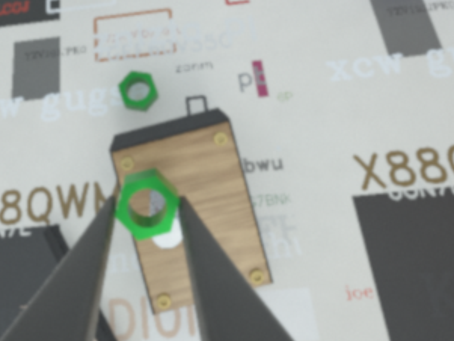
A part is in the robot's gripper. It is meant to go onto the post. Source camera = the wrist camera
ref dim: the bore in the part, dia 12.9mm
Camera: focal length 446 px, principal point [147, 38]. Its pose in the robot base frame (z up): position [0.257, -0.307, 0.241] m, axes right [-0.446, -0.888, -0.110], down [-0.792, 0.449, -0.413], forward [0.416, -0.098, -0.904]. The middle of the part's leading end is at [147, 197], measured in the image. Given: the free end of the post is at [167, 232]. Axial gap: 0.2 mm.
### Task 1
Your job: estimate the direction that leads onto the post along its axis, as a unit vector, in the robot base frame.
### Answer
[0.42, -0.10, -0.90]
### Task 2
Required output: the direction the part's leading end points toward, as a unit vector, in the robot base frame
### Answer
[0.42, -0.10, -0.90]
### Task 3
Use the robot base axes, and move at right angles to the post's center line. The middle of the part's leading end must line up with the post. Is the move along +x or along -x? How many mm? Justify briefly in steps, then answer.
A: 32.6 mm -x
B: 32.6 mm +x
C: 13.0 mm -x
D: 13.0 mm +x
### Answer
Move right ≈ 6.3 mm, along [-0.40, -0.91, -0.09]
Move to the far side ≈ 12.8 mm, along [-0.82, 0.40, -0.42]
x: 6.3 × -0.4 + 12.8 × -0.82 = -13.0 mm
Final answer: C
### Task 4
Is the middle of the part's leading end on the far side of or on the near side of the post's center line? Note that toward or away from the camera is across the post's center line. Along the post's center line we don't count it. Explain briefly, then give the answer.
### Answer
Leading end at [147, 197], post at [167, 232]
Gap along the axis ≈ 0.2 mm
Pushed straight on, it lands at [147, 197]
Its miss has a component of 36.2 px to the near side
Scale that way ≈ 2.83 px/mm
Offset = 36.2 / 2.83 = 12.8 mm
Final answer: Near side
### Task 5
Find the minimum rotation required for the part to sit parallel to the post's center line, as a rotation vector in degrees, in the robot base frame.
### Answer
[0, 0, 0]
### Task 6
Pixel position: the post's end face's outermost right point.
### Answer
[183, 231]
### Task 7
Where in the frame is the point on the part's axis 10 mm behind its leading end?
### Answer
[147, 208]
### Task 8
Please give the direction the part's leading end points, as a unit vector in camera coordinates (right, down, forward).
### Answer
[0.00, 0.00, 1.00]
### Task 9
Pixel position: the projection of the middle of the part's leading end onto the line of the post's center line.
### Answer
[167, 232]
